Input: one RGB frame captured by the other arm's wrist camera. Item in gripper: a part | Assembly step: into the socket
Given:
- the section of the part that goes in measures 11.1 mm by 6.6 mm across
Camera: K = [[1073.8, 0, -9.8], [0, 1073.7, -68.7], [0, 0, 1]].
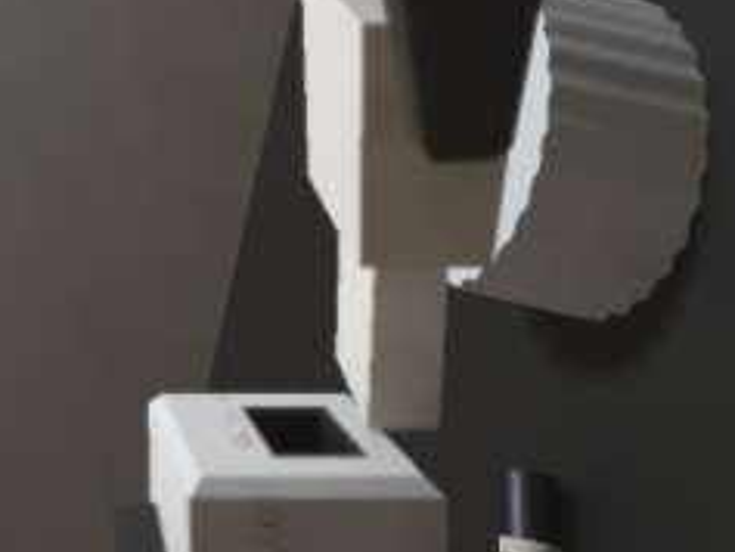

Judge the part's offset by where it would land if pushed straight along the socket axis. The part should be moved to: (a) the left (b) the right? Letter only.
a
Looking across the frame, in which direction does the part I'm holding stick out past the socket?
To the right.
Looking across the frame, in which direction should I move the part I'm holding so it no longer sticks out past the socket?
To the left.
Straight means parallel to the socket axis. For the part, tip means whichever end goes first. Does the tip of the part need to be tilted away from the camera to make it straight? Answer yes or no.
no
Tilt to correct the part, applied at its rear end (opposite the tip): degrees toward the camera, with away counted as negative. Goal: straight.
-17°
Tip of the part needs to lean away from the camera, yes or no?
No
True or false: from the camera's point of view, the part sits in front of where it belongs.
False
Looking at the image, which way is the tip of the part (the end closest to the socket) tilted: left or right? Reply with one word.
left
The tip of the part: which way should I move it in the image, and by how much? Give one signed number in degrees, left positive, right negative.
-3°
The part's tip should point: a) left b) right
b
